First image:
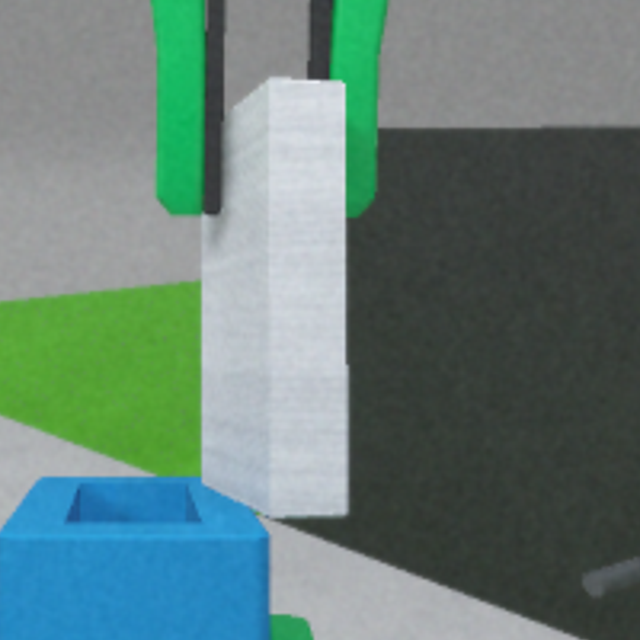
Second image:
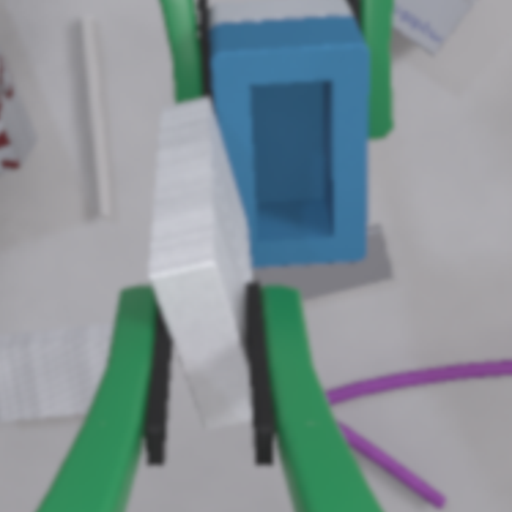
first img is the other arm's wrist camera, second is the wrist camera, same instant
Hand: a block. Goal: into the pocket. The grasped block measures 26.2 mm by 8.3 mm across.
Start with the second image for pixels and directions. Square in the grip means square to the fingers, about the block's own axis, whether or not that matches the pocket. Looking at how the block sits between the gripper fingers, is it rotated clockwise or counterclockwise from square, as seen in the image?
Counterclockwise
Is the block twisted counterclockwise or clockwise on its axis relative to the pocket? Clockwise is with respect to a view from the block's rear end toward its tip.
counterclockwise
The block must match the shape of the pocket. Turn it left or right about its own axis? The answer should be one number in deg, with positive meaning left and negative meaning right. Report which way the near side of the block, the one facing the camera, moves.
-11.3
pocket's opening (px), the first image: (133, 500)
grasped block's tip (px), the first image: (267, 499)
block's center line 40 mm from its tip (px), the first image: (266, 150)
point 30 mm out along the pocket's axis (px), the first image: (133, 239)
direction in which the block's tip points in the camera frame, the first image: [0.00, 1.00, -0.02]
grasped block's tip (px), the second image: (205, 166)
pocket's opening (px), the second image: (293, 164)
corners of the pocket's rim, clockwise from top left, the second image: (249, 85), (332, 79), (333, 237), (257, 241)
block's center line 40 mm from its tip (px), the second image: (208, 325)
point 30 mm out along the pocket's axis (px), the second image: (315, 273)
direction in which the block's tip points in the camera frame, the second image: [-0.02, -0.40, 0.92]
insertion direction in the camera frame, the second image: [-0.02, -0.40, 0.92]
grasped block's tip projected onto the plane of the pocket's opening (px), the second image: (205, 166)
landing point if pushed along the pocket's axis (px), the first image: (267, 501)
